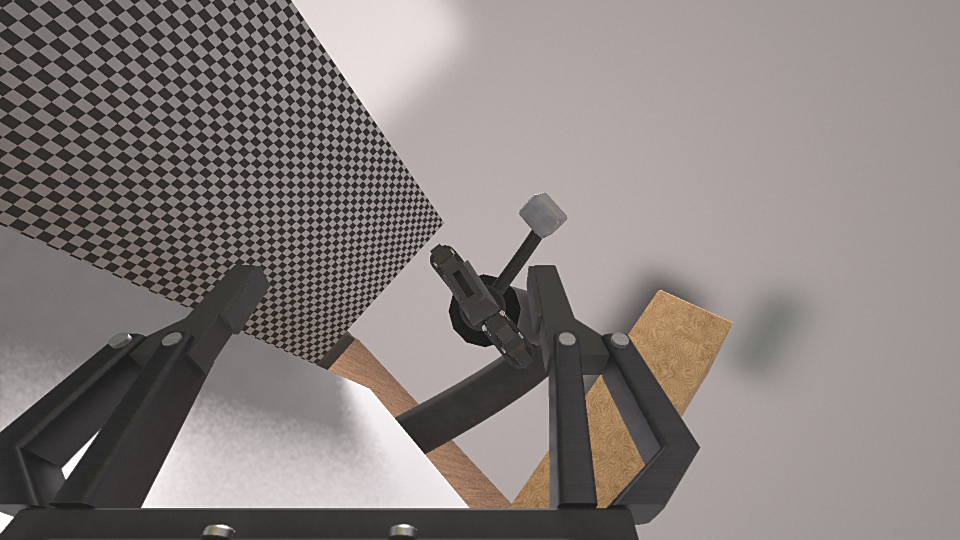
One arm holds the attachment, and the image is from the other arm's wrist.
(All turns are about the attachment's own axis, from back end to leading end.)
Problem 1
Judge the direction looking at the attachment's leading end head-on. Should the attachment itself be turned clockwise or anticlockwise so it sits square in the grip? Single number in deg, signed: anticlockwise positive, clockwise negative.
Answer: 6.1
